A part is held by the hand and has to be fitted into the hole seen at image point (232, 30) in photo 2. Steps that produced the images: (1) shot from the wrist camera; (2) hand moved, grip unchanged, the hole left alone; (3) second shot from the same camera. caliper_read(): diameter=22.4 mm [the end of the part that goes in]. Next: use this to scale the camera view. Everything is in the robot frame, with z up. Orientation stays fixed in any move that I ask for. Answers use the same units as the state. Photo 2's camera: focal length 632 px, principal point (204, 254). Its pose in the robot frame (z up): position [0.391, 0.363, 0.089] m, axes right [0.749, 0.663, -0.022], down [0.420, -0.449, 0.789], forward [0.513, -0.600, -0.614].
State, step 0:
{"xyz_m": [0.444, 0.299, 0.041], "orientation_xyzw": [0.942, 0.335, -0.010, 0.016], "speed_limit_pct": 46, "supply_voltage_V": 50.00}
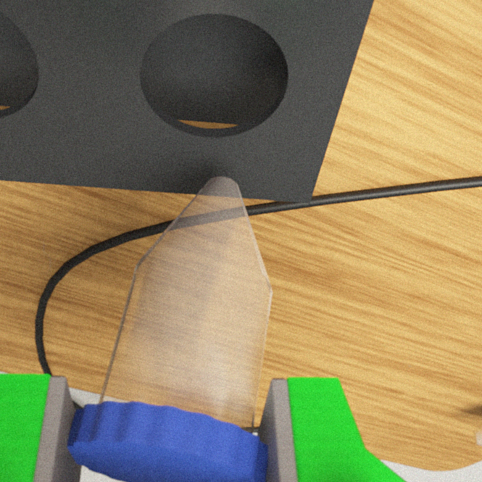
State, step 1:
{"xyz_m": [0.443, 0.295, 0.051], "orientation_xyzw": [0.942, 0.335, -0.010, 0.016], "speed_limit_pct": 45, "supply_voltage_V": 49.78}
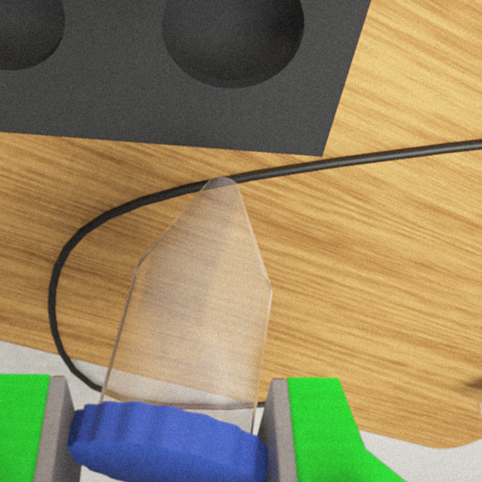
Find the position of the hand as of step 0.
[0.444, 0.299, 0.041]

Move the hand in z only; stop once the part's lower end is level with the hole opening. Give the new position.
[0.443, 0.295, 0.033]
